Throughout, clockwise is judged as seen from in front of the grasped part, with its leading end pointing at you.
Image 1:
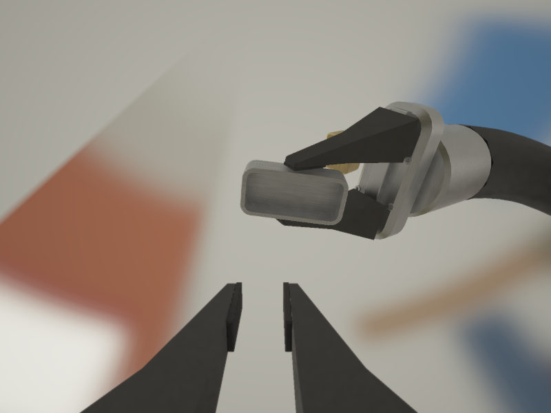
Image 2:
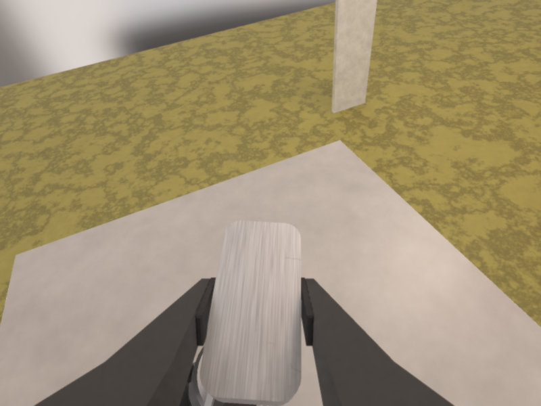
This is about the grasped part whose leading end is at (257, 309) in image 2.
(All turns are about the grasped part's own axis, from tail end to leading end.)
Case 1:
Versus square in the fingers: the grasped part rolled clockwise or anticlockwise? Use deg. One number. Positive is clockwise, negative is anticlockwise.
-3
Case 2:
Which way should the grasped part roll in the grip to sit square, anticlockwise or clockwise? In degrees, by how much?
3° clockwise
